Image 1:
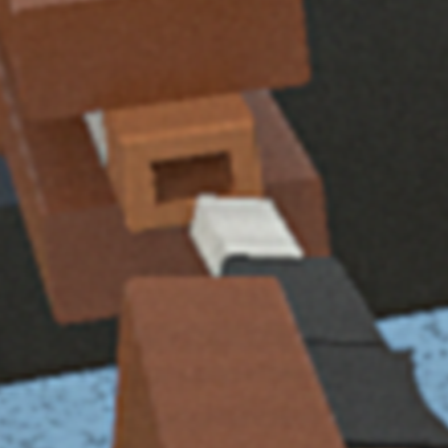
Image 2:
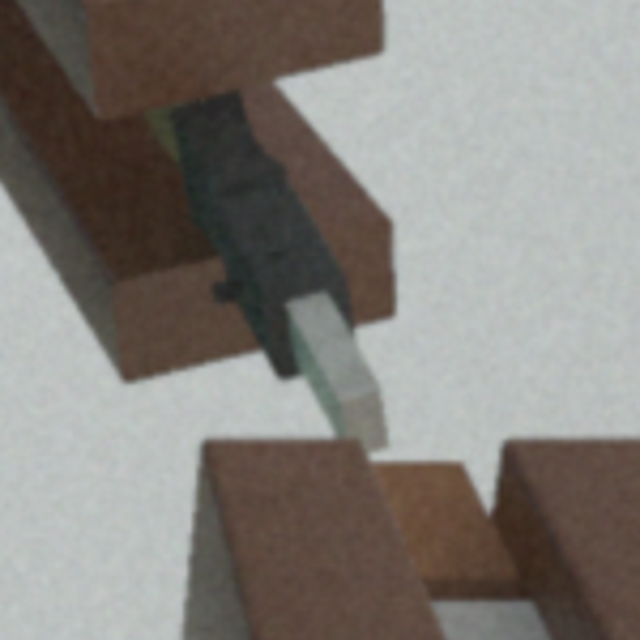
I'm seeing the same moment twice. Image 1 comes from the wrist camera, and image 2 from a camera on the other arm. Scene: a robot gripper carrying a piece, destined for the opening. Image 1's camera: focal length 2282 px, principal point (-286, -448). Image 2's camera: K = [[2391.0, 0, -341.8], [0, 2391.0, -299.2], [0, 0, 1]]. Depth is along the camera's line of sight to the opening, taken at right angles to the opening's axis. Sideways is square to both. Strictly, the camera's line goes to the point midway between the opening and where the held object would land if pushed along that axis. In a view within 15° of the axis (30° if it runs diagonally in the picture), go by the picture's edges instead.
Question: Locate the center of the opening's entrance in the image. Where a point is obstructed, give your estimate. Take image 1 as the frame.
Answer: (193, 178)
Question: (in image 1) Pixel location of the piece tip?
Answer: (229, 215)
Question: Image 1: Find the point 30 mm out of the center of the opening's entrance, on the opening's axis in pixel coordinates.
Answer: (288, 383)
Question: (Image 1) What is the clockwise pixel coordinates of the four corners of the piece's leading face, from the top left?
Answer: (197, 196), (268, 200), (261, 234), (190, 231)
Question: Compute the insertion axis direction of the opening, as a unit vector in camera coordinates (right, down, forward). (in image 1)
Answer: [0.00, -0.17, 0.99]
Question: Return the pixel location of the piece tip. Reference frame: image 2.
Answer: (365, 425)
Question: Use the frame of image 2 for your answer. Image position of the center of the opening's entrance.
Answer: (386, 527)
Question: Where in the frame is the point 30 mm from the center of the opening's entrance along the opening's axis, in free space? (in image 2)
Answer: (270, 251)
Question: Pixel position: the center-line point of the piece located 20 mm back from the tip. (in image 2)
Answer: (257, 231)
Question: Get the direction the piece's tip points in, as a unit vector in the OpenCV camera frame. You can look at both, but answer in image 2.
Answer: [0.13, 0.43, -0.89]
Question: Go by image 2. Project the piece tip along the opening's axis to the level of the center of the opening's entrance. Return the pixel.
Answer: (404, 513)
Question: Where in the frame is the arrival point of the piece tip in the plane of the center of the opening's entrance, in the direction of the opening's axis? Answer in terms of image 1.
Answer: (204, 165)
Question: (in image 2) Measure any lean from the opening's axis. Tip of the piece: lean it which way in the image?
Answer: Left
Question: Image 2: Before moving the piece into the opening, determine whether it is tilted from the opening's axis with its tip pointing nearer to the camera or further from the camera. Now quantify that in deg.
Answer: 8 degrees further
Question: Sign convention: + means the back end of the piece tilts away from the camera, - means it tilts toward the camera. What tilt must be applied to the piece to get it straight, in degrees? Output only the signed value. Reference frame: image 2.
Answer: +8
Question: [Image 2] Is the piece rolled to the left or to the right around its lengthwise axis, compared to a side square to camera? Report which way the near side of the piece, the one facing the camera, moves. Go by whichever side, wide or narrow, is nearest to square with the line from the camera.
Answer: Right
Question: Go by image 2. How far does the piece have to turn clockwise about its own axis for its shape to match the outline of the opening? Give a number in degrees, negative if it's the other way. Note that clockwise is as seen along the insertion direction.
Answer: -15
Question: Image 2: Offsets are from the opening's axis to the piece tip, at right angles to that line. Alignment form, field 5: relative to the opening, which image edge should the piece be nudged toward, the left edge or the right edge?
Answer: Left edge
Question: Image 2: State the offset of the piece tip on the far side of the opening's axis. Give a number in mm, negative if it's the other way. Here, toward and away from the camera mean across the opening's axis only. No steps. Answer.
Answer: -0.5
